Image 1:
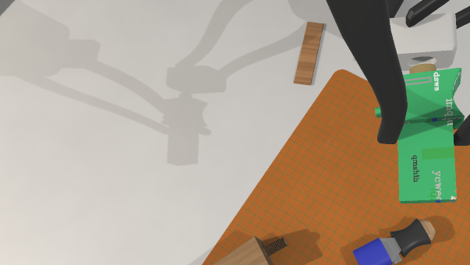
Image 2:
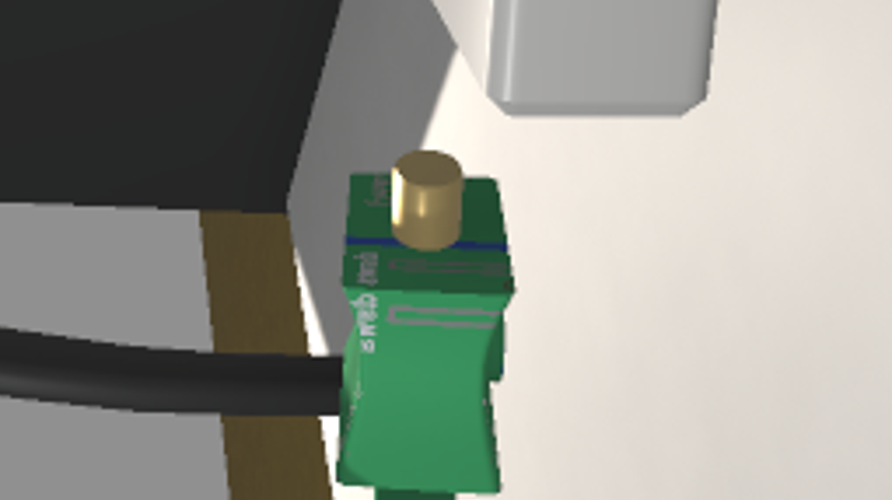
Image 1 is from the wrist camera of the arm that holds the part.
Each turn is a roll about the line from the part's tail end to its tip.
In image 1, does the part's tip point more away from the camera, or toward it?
away

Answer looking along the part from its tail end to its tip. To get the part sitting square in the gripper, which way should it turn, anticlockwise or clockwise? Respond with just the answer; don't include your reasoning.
clockwise
